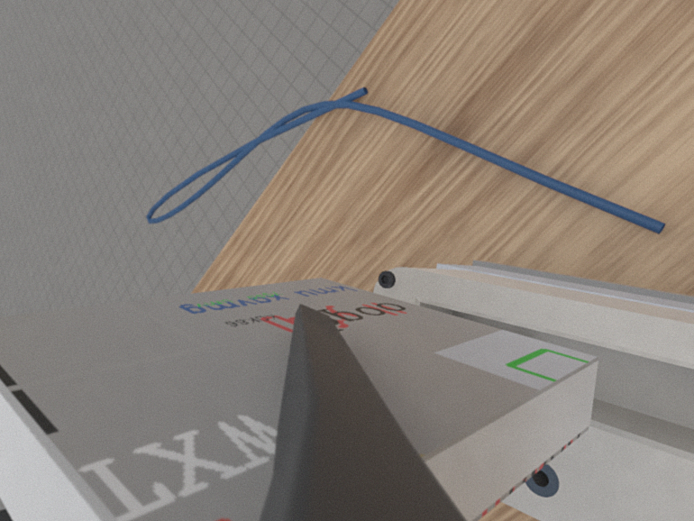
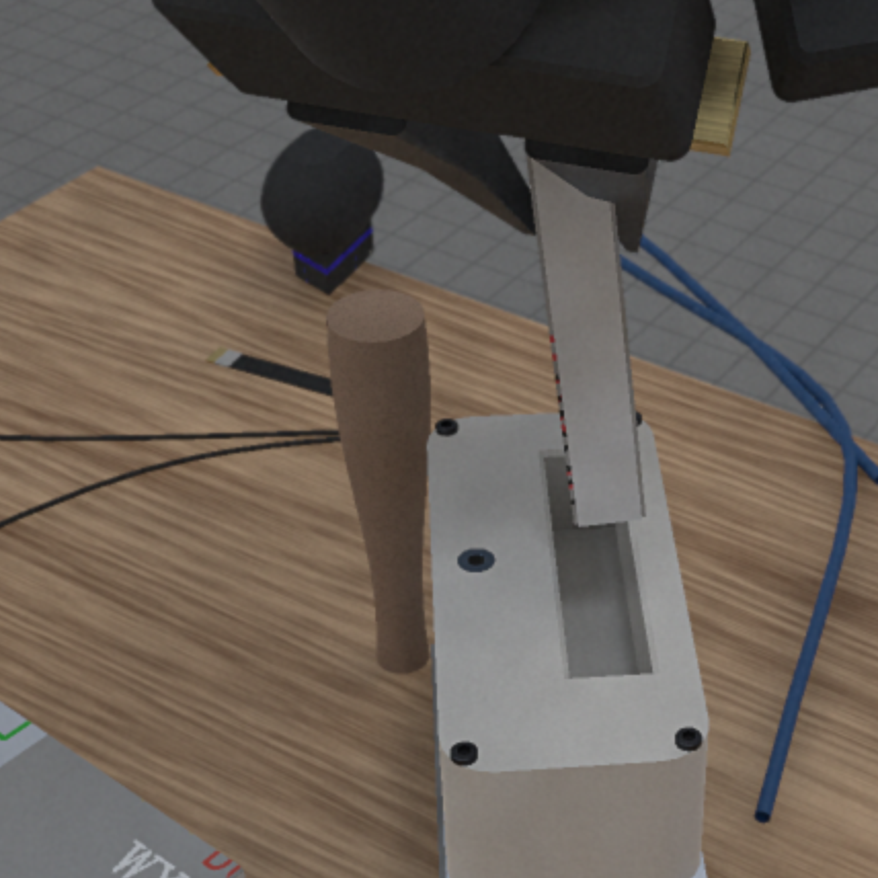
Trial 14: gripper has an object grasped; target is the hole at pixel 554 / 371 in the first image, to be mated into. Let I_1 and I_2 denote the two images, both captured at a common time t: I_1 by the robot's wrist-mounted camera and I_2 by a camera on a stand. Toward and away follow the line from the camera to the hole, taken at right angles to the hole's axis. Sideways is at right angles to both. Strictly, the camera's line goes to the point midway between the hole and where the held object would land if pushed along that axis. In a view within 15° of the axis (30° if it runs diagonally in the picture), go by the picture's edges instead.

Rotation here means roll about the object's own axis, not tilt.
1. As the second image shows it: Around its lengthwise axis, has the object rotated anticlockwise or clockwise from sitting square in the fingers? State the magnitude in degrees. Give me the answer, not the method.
19° anticlockwise

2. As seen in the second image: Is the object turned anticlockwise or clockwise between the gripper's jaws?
anticlockwise

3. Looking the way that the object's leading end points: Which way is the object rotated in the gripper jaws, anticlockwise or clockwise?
anticlockwise

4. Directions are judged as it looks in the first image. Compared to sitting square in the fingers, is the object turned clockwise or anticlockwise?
anticlockwise
